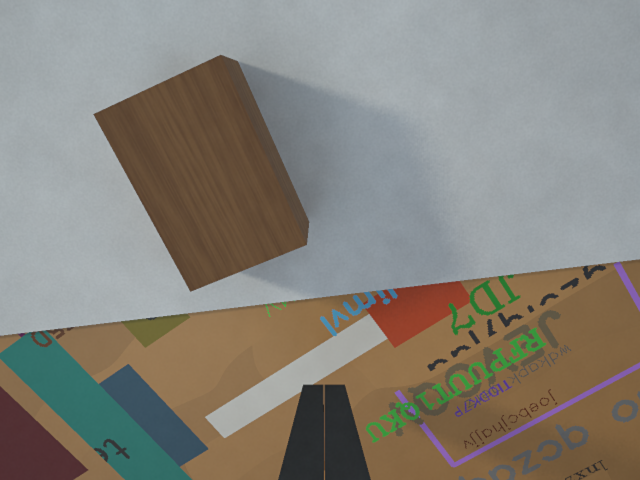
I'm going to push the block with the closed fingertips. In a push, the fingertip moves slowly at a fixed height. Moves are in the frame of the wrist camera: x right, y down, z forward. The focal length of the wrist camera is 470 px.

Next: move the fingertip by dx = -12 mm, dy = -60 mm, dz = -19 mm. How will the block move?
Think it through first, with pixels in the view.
The push goes from [324, 400] to [283, 212].
In the view, it goes mostly up.
The center of mass is at [214, 174].
The push's line passes right of the center of mass.
Pushing up, right of the center of mass, turns it counterclockwise.
Answer: It slides, and turns counterclockwise by about 15° (seen from above).
